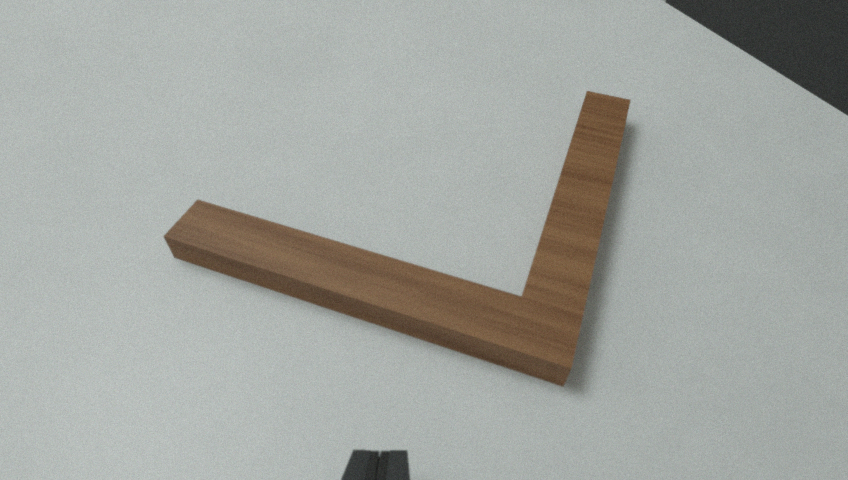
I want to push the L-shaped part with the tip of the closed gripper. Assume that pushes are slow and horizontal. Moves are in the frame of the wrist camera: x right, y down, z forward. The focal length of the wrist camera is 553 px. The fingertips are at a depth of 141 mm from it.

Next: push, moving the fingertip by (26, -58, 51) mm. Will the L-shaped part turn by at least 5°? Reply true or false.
false

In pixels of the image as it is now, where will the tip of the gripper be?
(466, 248)

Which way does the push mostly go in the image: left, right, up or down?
up

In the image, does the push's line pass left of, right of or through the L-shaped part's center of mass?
Through it

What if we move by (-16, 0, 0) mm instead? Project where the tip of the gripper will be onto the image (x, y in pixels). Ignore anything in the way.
(318, 478)

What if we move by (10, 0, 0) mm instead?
(420, 478)
